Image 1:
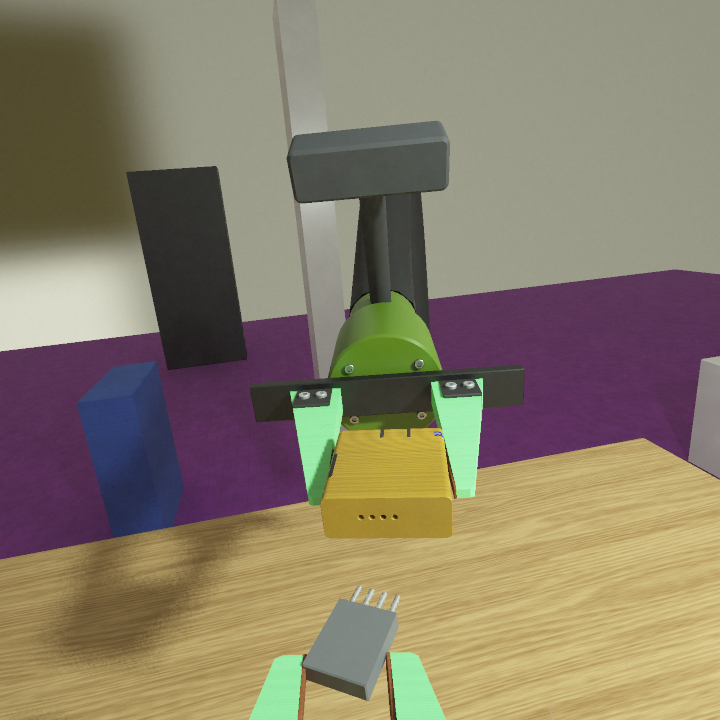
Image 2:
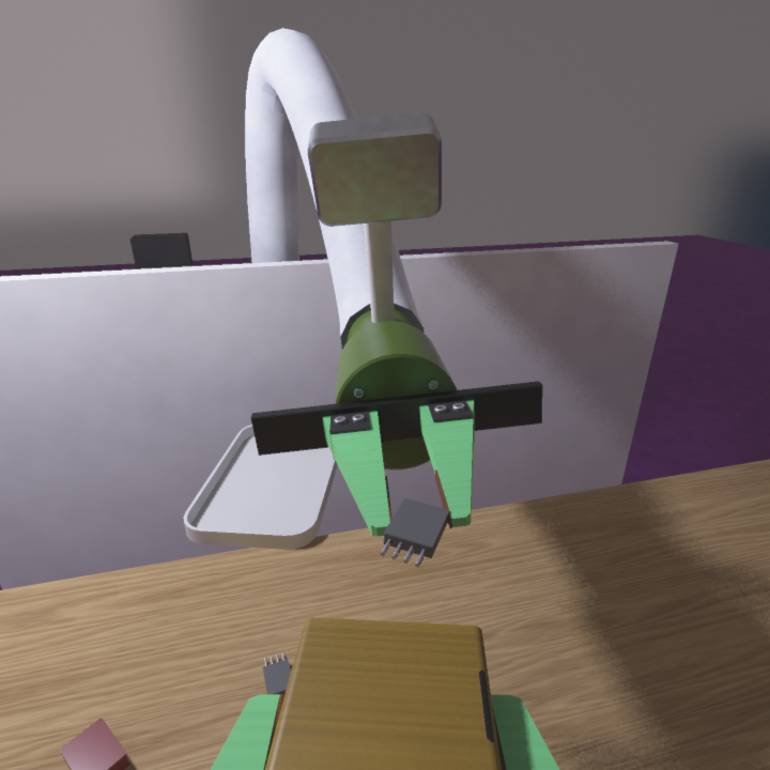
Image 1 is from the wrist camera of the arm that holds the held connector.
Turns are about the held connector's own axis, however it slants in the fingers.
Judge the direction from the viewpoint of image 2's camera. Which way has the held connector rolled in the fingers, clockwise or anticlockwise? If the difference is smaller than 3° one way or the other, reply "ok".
Clockwise
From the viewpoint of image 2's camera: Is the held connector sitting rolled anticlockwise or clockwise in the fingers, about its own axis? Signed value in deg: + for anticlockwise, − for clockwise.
-8
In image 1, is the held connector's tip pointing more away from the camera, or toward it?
Away
